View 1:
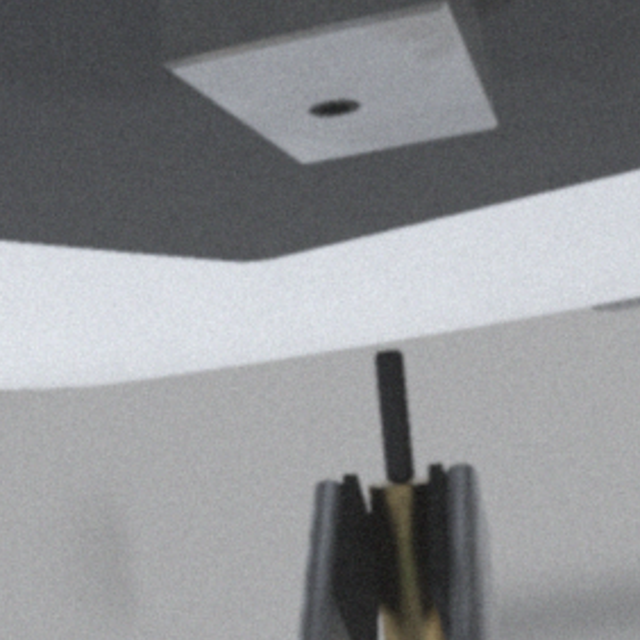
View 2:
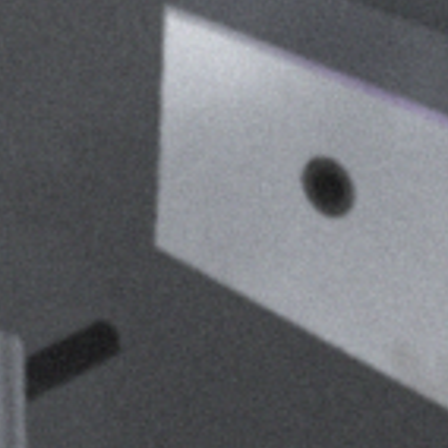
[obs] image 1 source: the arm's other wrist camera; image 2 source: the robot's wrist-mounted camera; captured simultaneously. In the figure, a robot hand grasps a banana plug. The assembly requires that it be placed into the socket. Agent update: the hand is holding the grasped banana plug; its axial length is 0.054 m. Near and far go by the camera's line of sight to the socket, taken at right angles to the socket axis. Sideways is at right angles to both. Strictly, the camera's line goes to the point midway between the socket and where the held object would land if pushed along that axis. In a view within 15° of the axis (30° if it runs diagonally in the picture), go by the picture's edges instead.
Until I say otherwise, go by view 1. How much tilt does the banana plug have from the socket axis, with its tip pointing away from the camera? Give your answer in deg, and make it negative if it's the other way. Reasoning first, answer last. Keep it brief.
Tip at (388, 350)
30 mm back along its center line: (409, 567)
If it were straight, that would be at (418, 567)
The difference has a component of 0.4 px further from the camera
At about 1.35 px/mm, that's 0.4 / 1.35 = 0.3 mm
Its rear end leans asin(0.3 / 30) = 1° that way, so its tip points nearer to the camera
Final answer: -1
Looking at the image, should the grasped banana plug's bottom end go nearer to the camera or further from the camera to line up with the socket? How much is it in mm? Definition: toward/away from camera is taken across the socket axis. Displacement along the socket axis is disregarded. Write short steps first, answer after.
View 1: tip at (388, 350), socket at (334, 108)
View 2: tip at (110, 336), socket at (328, 187)
Let g be the gap along the axis, d the offset away from view 1's camera, and s the offset to the right in view 1
s ≈ 3.1 mm
In view 1 it looks 33.1 mm out along the axis: 0.95 g + 0.31 d = 33.1
In view 2 it looks 2.4 mm across the axis (down is positive): -0.85 d + 0.52 s = 2.4
Solving: g = 35.1 mm, d = -0.9 mm
Final answer: further, 0.9 mm
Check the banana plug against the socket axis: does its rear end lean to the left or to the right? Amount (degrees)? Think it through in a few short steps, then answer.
Tip at (388, 350)
30 mm back along its center line: (409, 567)
If it were straight, that would be at (418, 567)
The difference has a component of 8.6 px to the left
At about 7.38 px/mm, that's 8.6 / 7.38 = 1.2 mm
Its rear end leans asin(1.2 / 30) = 2° that way, so its tip points to the right
Final answer: left, 2 degrees
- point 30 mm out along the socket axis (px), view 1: (360, 316)
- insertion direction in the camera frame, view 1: [-0.14, -0.97, 0.19]
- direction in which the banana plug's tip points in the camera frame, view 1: [-0.10, -0.98, 0.18]
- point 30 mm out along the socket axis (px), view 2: (147, 289)
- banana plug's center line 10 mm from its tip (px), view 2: (35, 375)
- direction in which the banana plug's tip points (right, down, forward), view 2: [0.78, -0.31, 0.54]
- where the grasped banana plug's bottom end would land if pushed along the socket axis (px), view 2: (325, 211)
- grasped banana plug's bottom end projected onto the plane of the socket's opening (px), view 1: (355, 103)
